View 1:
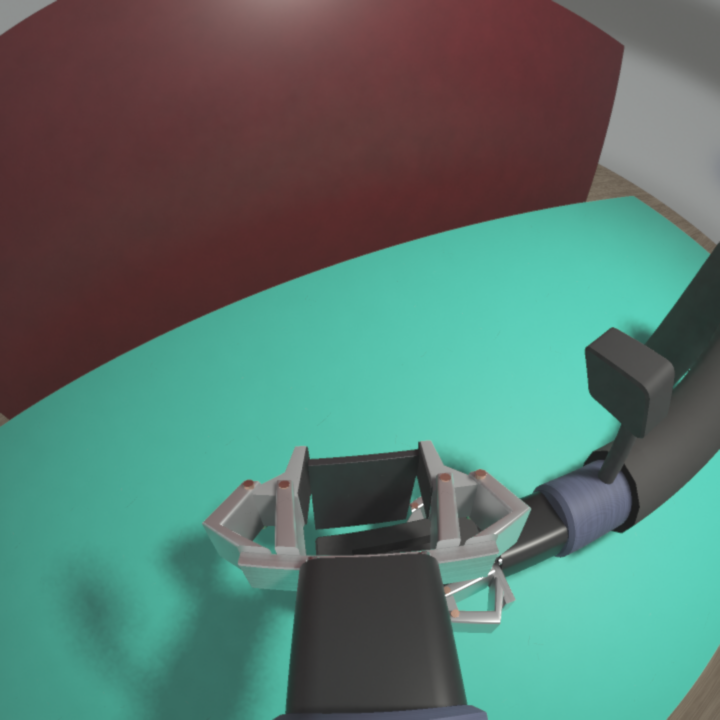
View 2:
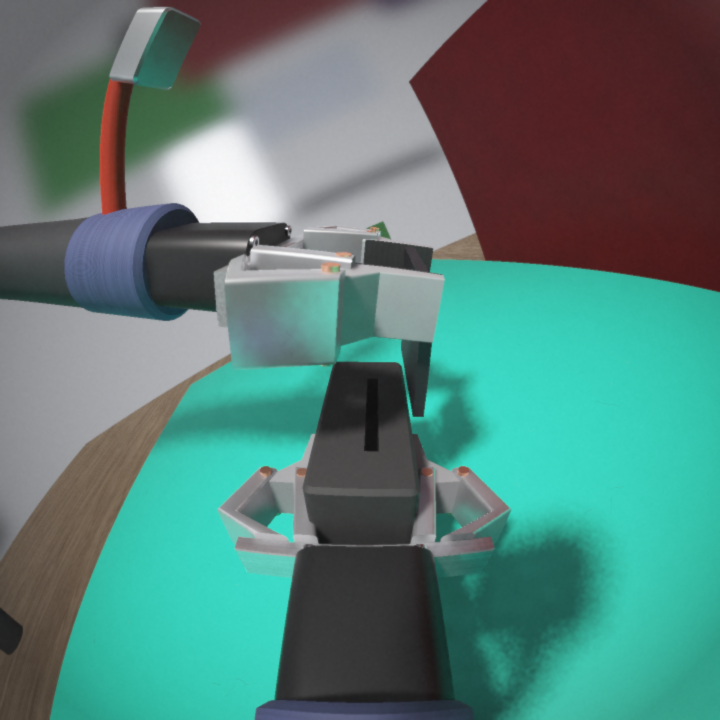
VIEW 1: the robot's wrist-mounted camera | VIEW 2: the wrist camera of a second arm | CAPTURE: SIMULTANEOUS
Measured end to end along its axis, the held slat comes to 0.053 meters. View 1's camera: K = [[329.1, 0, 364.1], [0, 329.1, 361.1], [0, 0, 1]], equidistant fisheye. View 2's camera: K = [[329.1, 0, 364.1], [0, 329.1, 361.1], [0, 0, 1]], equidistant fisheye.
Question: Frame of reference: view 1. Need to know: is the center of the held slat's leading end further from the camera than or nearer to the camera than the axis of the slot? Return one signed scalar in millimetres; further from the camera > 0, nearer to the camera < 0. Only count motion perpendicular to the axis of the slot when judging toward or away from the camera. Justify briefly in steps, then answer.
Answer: View 1: leading end at (360, 522), slot at (399, 545)
View 2: leading end at (410, 378), slot at (372, 409)
Let g be the gap along the axis, d the offset away from view 1's camera, and s the offset to the right in view 1
s ≈ -20.0 mm
In view 1 it looks 13.4 mm out along the axis: 0.48 g + 0.87 d + 0.1 s = 13.4
In view 2 it looks 13.7 mm out along the axis: 0.83 g - 0.05 d - 0.55 s = 13.7
Solving: g = 4.2 mm, d = 15.4 mm
Answer: 15.4
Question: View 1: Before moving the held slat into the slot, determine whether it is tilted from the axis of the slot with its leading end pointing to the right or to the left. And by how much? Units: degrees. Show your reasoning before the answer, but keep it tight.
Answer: Leading end at (360, 522)
50 mm back along its center line: (364, 462)
If it were straight, that would be at (350, 463)
The difference has a component of 14.1 px to the right
At about 2.2 px/mm, that's 14.1 / 2.2 = 6.4 mm
Its tail end leans asin(6.4 / 50) = 7° that way, so its leading end points to the left
Answer: Left, 7°
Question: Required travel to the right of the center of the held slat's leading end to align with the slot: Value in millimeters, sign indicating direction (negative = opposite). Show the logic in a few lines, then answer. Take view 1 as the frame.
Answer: Leading end at (360, 522), slot at (399, 545)
Gap along the axis ≈ 4.2 mm
Pushed straight in, it lands at (361, 526)
Its miss has a component of 36.2 px to the left
Scale that way ≈ 1.81 px/mm
Offset = 36.2 / 1.81 = 20.0 mm
Answer: 20.0
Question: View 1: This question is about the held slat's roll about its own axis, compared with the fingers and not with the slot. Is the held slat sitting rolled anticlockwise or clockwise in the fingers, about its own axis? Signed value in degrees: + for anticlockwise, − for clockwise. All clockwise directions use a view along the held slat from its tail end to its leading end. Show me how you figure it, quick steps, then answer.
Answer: Across its leading end, its midline runs from (315, 526) to (404, 516)
Square in the fingers, that would run from (315, 521) to (406, 521)
So it's rolled about 8° anticlockwise
Answer: 8
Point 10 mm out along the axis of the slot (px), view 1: (399, 536)
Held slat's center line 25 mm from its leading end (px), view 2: (414, 329)
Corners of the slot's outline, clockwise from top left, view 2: (367, 378), (378, 378), (378, 451), (364, 451)
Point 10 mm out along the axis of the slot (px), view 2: (372, 387)
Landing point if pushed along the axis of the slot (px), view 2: (410, 386)
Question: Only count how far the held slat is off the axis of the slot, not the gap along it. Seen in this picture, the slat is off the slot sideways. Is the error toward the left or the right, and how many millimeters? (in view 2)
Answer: Toward the right, 15.8 mm
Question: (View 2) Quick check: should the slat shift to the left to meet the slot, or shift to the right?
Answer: It should shift to the left.
